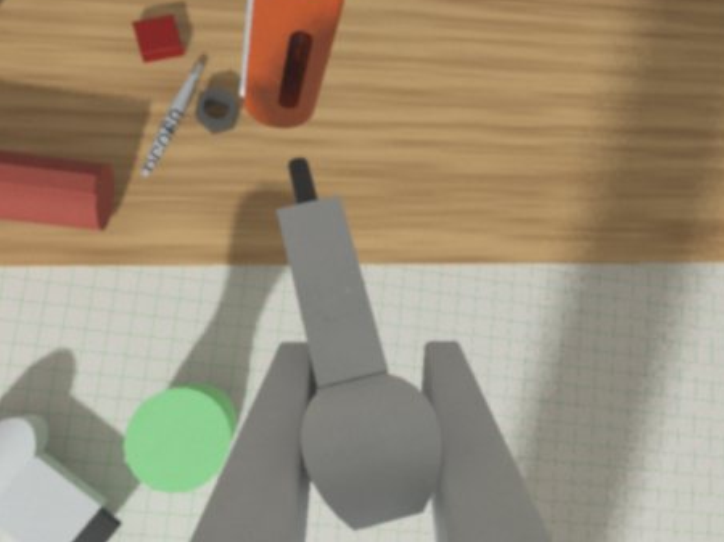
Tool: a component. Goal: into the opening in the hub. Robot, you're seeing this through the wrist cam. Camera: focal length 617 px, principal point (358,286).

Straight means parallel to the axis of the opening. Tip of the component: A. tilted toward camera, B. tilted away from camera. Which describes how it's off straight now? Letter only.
B

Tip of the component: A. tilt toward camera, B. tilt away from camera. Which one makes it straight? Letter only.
A

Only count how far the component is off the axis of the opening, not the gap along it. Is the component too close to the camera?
No.

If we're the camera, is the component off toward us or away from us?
away from us

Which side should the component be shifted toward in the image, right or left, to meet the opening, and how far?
Left, 3.6 mm

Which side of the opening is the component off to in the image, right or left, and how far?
Right, 3.6 mm

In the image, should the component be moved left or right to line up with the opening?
Left

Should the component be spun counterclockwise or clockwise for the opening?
Clockwise

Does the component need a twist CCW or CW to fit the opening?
It needs a 13° twist CW.

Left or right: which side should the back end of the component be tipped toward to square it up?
Left
